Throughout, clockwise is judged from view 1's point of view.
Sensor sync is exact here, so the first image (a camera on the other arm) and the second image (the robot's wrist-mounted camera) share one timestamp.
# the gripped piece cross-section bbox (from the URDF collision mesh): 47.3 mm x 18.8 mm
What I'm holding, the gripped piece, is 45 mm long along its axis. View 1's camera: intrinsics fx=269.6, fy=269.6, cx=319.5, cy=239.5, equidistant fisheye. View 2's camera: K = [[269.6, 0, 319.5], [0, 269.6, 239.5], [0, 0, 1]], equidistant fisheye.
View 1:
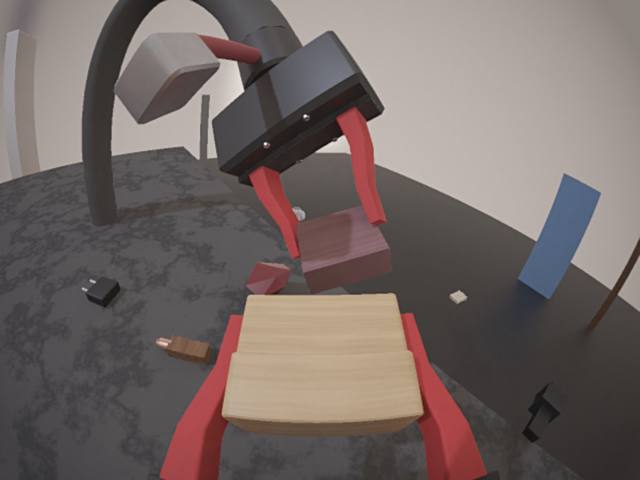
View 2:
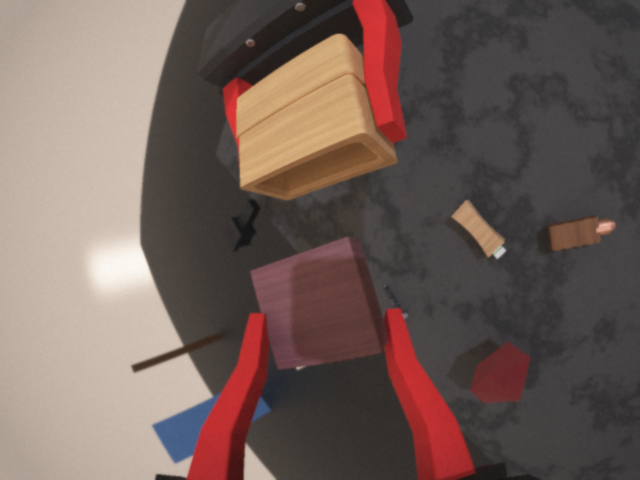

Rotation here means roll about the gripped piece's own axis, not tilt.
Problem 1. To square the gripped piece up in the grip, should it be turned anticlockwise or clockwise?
anticlockwise

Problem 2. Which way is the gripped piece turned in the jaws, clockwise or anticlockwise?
clockwise

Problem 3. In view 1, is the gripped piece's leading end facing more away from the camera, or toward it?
toward
